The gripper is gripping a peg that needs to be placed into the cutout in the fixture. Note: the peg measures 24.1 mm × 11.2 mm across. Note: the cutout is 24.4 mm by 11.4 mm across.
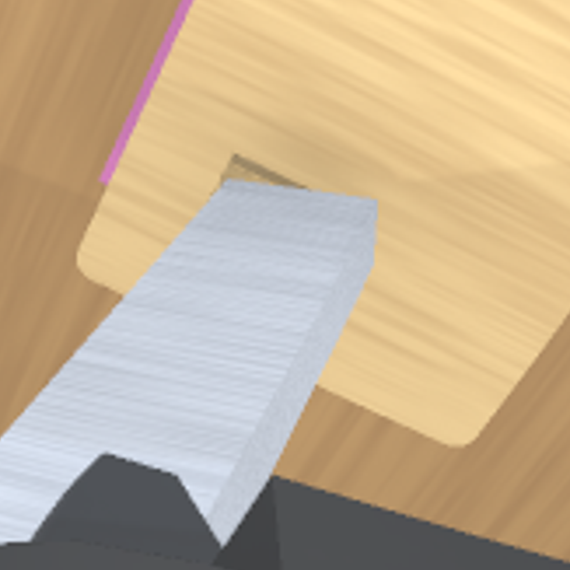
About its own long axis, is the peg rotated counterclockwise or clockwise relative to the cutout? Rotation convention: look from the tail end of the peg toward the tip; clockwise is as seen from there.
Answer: Counterclockwise
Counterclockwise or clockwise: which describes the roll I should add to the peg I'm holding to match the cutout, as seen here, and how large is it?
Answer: Clockwise, 25°.
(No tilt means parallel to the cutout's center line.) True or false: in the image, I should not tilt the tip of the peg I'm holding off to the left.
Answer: False
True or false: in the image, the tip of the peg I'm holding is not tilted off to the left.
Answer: True
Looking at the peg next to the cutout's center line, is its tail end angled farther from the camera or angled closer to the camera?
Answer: Closer
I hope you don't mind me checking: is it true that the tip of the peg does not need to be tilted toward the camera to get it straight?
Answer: No
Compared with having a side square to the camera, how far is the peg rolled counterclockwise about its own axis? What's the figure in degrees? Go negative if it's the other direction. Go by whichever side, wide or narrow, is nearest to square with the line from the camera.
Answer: 28
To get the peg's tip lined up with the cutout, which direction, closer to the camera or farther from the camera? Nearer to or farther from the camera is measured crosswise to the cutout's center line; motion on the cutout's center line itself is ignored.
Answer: Farther
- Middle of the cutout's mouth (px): (287, 216)
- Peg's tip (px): (300, 221)
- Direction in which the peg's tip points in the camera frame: [0.37, -0.42, 0.83]
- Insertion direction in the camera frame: [0.19, -0.49, 0.85]
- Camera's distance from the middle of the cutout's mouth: 18.8 cm
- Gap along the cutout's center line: 6 mm
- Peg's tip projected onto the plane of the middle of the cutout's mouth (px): (303, 206)
